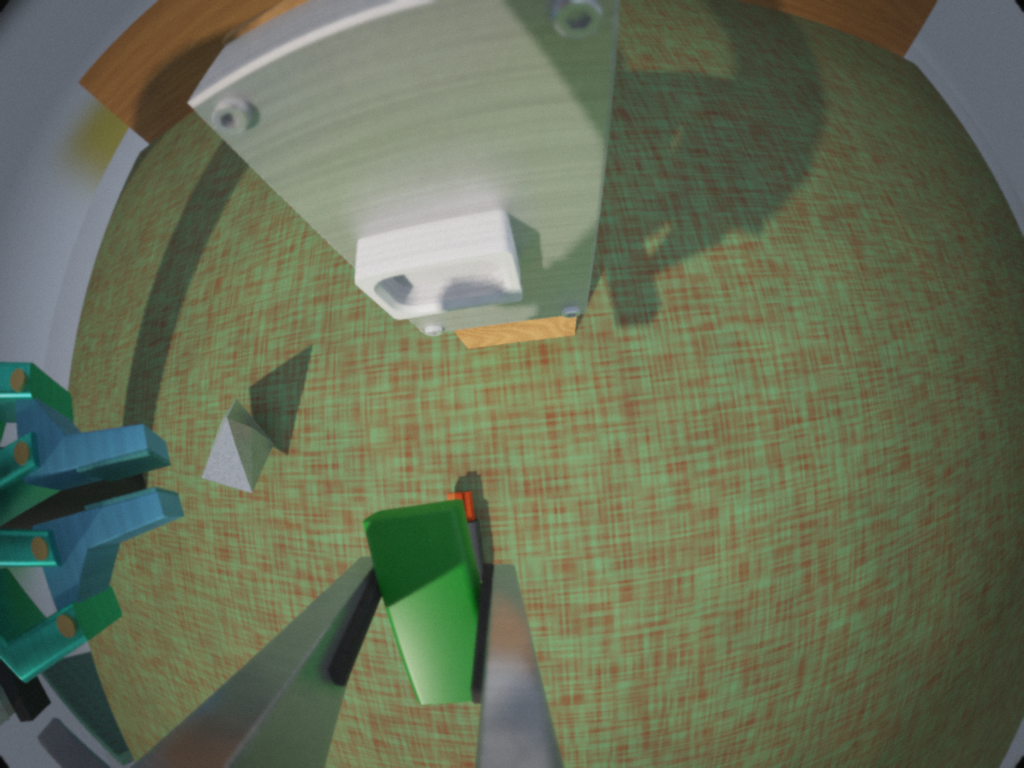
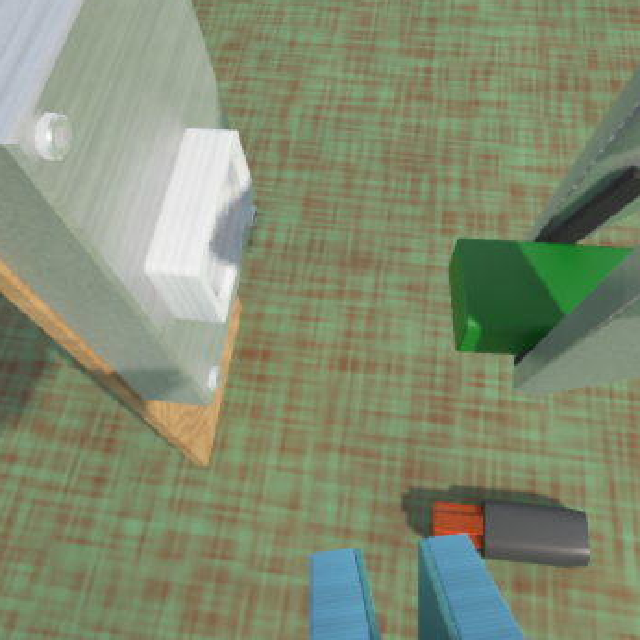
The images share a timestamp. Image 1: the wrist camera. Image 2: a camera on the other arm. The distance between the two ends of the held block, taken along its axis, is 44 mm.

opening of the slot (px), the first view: x=443, y=290
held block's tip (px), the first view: x=413, y=509
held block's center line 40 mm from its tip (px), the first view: x=457, y=676
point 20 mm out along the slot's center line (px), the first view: x=448, y=381
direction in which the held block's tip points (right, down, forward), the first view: [-0.19, -0.97, 0.11]
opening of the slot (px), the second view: x=229, y=227
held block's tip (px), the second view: x=456, y=293
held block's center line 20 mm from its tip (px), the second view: x=564, y=299
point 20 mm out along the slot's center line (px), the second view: x=330, y=236
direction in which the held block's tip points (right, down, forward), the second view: [-1.00, -0.06, -0.03]
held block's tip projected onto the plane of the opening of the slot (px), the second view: x=219, y=271
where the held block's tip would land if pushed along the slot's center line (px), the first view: x=403, y=297

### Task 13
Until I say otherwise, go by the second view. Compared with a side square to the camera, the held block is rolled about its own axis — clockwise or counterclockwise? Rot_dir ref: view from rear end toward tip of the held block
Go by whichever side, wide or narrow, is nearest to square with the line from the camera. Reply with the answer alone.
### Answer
clockwise

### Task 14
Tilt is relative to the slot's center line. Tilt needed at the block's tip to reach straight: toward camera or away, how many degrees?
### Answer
Away, 7°

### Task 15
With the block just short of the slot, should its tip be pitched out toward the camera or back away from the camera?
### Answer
Back away from the camera

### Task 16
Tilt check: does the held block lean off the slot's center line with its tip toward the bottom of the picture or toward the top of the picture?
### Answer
down

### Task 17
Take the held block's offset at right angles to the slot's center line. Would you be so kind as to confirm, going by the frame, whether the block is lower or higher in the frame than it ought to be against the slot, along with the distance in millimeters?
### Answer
Lower, 8.5 mm

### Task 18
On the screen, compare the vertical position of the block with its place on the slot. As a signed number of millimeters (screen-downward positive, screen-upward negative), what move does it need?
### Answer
-8.5 mm

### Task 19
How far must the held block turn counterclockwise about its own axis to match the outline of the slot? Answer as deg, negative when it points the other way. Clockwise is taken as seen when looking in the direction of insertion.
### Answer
7

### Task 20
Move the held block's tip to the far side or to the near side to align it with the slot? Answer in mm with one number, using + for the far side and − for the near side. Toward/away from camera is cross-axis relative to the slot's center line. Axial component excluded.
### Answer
3.9

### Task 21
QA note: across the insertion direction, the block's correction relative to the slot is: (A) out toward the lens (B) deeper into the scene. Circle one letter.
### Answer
B
